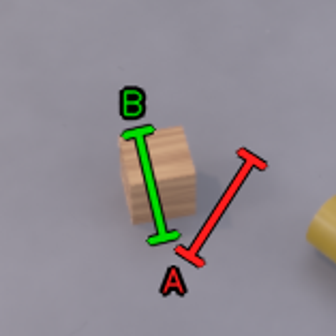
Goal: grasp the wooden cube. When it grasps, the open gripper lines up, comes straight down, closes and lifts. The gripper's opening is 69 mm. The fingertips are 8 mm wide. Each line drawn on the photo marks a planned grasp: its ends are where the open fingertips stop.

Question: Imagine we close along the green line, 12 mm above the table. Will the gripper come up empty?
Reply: No
